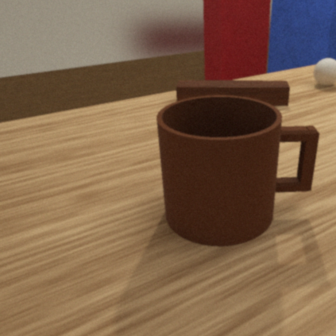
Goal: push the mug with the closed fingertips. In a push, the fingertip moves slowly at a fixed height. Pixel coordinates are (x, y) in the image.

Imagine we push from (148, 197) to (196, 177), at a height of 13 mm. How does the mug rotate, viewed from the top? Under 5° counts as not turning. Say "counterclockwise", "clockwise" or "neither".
clockwise
